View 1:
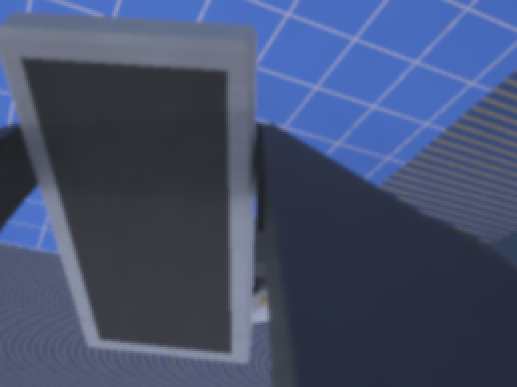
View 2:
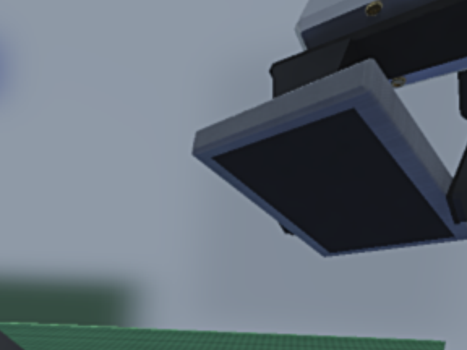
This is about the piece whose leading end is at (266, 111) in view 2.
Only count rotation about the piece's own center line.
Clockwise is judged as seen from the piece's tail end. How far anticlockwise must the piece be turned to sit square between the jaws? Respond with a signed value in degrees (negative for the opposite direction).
6.7
